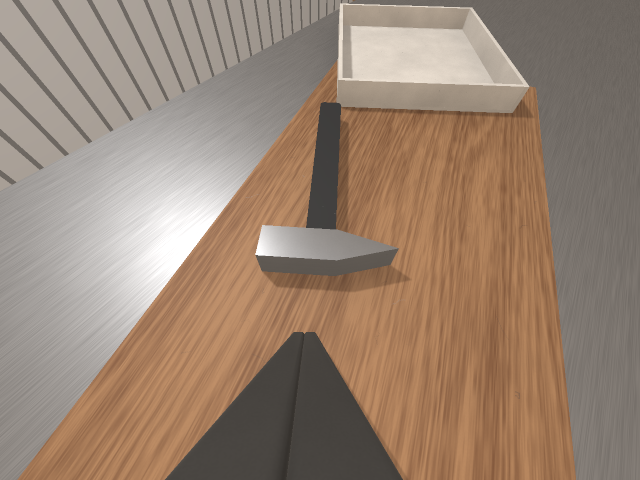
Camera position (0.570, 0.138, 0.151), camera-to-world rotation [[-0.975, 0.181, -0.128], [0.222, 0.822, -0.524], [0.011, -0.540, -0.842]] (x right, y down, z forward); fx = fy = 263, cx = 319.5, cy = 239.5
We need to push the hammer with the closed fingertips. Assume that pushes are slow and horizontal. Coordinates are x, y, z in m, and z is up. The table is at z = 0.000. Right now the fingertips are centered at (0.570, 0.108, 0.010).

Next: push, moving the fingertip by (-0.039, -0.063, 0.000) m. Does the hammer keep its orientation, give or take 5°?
No.

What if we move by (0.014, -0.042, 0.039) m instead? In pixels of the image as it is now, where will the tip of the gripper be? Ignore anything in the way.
(253, 236)
